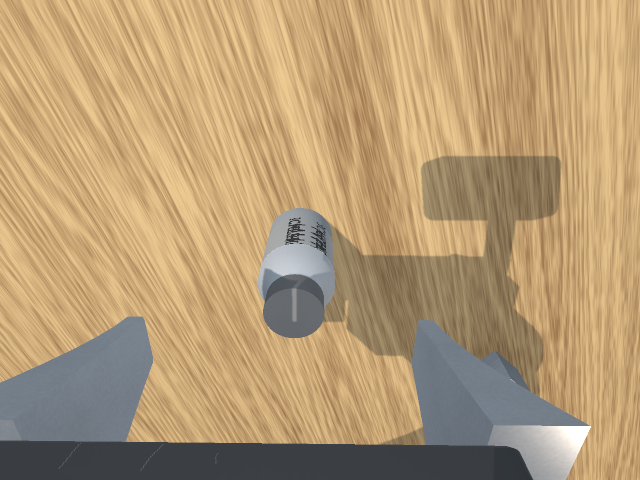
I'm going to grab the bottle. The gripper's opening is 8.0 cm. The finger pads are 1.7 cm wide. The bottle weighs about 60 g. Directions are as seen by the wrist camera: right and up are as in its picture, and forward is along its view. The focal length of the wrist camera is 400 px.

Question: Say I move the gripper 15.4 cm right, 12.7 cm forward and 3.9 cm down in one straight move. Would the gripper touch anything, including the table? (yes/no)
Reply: no

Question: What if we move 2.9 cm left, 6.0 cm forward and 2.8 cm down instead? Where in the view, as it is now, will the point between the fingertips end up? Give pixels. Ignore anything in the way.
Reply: [230, 369]

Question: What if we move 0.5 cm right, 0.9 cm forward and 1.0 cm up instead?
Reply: [301, 301]

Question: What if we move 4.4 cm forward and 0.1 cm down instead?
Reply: [292, 315]

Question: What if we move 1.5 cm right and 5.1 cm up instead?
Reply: [330, 172]

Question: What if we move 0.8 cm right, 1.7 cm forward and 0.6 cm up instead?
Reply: [311, 311]

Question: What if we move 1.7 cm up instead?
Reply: [282, 283]

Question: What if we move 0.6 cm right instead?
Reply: [303, 340]

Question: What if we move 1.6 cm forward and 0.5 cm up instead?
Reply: [286, 314]
